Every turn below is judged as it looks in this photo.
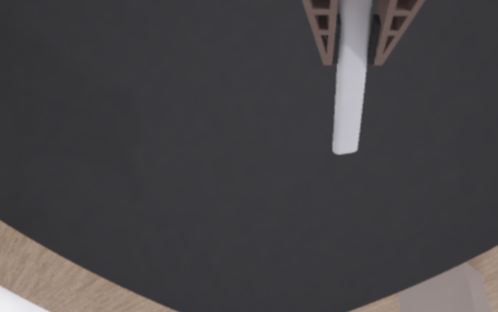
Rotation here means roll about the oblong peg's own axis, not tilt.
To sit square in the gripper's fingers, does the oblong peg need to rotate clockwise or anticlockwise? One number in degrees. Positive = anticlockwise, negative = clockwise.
-12
